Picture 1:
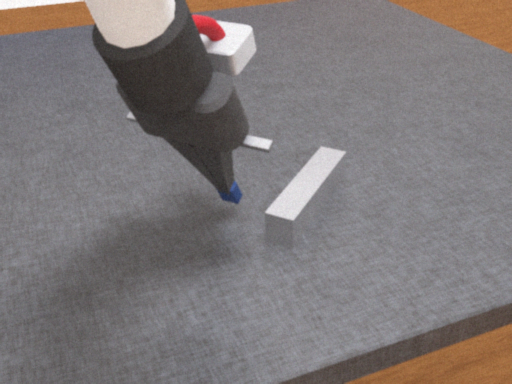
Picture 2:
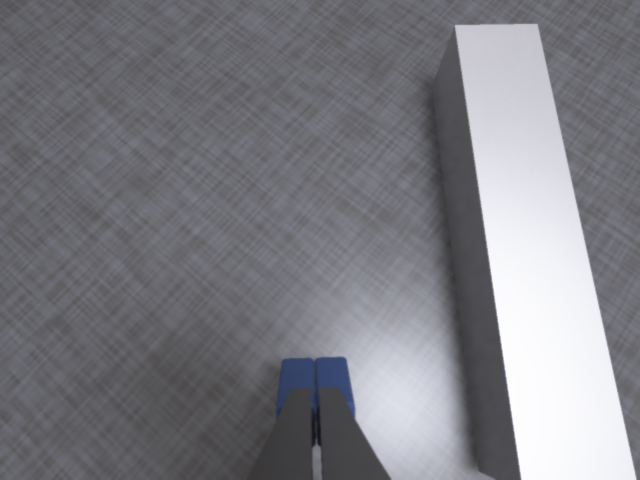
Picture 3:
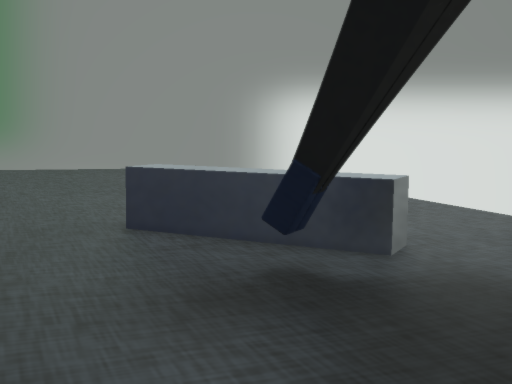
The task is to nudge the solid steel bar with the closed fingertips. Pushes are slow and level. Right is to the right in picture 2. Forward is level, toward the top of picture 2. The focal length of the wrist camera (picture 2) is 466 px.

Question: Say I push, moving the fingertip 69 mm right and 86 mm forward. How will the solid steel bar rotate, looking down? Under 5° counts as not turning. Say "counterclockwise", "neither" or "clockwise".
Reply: clockwise

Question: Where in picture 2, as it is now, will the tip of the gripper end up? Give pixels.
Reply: [519, 112]

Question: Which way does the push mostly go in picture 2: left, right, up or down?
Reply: up

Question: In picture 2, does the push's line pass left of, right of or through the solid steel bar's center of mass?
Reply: Left of it
